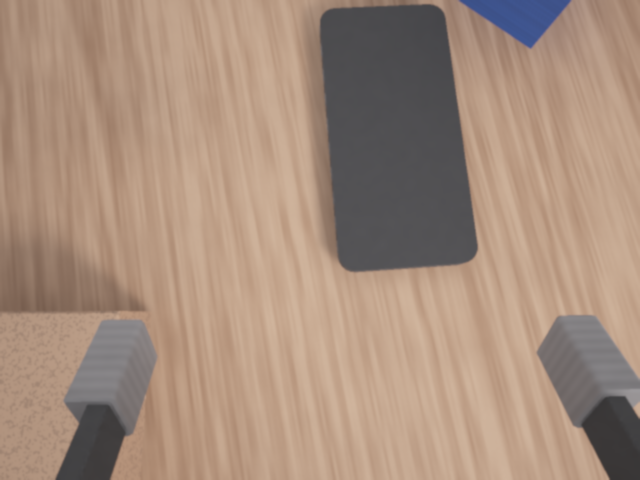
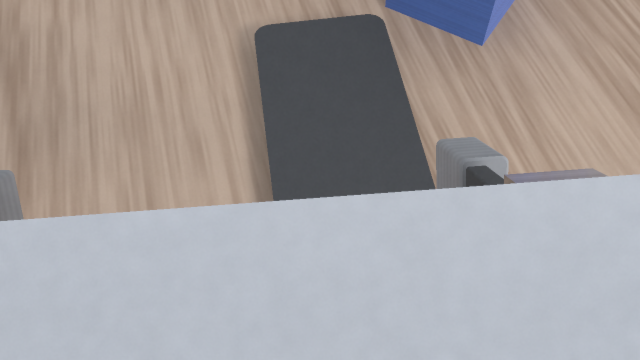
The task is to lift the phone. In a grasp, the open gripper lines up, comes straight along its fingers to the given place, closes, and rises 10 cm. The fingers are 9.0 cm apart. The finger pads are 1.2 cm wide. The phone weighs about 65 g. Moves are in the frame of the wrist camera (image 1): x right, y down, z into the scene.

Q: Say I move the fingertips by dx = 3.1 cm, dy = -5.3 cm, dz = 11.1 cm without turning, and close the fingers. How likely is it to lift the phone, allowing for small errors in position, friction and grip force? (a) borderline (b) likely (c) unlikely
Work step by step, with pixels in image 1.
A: Open fingertips: (306, 178) and (486, 178)
Their height above the table: 0.9 cm
Way in: clear.
The fingers overlap it by 0.6 cm from their tips.
Width at the pads: 6.7 cm
Once gripped, the pads press on it head-on.
Weight: about 65 g
Center of mass: (393, 132)
The pads can hold that.
Answer: b

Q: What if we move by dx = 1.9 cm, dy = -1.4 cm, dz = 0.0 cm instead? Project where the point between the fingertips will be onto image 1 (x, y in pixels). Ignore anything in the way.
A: (434, 275)

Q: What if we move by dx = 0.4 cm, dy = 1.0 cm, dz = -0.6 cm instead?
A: (369, 390)

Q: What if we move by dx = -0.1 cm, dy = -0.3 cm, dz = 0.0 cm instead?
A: (344, 323)

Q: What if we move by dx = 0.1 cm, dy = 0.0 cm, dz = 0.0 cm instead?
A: (356, 336)
